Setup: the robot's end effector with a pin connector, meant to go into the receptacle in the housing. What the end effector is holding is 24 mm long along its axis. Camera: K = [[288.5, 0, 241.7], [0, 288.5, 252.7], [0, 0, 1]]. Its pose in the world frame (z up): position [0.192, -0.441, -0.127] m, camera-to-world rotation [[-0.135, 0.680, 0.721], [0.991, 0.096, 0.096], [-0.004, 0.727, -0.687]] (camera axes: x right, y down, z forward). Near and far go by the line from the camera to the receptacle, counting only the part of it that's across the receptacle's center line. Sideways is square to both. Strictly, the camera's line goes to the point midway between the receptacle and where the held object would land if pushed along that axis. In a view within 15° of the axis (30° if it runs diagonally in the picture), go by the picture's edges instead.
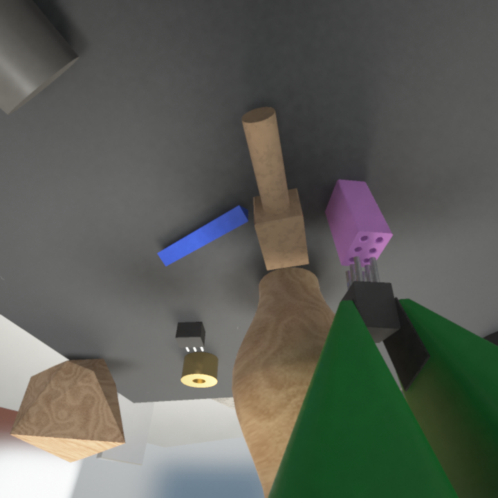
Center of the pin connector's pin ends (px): (359, 265)
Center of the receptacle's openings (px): (365, 250)
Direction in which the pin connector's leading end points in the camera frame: [0.08, -0.85, 0.51]
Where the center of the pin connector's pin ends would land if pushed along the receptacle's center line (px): (358, 261)
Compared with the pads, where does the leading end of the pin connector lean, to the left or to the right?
Right
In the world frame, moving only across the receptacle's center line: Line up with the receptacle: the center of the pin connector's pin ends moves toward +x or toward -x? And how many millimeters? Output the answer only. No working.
5.8 mm -x
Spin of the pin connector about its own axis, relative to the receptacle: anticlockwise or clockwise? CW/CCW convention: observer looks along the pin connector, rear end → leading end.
Anticlockwise
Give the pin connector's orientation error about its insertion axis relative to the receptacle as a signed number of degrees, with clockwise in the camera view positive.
-8°
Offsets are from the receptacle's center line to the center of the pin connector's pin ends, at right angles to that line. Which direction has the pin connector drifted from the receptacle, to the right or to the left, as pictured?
It has drifted to the left.
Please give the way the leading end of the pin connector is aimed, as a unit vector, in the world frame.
[-0.22, 0.04, -0.97]
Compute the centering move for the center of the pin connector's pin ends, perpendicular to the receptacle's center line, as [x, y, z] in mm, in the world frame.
[-5.8, -0.1, 0.0]
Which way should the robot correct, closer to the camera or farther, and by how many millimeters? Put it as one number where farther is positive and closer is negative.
-4.7 mm
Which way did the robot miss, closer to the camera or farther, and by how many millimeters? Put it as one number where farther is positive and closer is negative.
+4.7 mm
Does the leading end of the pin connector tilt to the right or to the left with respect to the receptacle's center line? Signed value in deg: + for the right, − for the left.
+10
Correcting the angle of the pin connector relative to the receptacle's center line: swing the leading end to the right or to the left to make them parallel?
Left
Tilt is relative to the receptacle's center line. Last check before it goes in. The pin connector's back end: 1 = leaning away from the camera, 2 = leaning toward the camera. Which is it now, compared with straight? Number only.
1
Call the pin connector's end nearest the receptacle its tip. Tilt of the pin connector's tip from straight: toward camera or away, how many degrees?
Toward, 9°
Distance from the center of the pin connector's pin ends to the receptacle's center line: 5.8 mm
